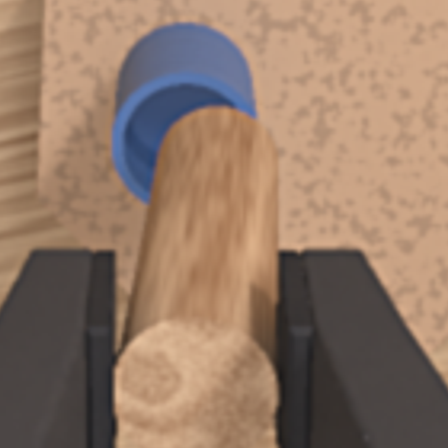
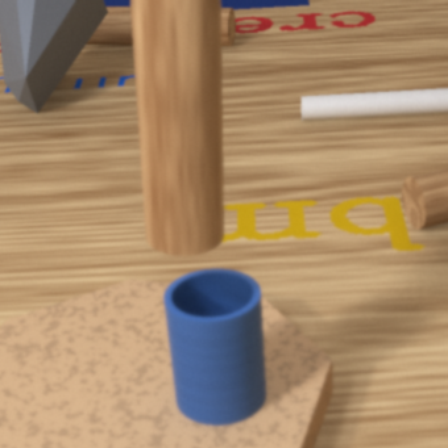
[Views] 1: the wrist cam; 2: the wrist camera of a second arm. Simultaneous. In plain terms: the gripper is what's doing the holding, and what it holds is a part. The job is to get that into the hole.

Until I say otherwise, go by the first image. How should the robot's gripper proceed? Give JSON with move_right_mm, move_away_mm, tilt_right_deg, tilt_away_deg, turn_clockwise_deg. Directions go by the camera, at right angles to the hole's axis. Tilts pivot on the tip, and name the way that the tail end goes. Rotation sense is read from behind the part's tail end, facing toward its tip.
{"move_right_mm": -3.5, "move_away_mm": 1.6, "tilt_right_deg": 3, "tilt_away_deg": 0, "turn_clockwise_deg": 0}

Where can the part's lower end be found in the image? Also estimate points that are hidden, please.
[218, 165]

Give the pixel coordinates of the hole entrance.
[186, 144]

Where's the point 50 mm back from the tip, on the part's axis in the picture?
[198, 353]

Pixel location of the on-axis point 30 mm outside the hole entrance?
[188, 235]

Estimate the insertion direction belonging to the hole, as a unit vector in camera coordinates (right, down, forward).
[0.00, -0.28, 0.96]

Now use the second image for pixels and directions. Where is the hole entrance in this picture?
[212, 294]

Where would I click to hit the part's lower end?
[184, 235]

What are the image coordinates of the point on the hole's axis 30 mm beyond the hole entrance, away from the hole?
[198, 139]

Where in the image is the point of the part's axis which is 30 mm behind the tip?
[178, 66]

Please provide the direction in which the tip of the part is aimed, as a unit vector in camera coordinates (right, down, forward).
[0.00, 0.79, 0.61]

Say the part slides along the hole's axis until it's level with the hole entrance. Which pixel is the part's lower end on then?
[191, 298]

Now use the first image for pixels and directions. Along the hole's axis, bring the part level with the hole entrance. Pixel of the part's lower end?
[215, 130]

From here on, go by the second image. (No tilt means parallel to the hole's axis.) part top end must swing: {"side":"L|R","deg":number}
{"side":"L","deg":3}

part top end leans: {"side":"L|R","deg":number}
{"side":"R","deg":3}
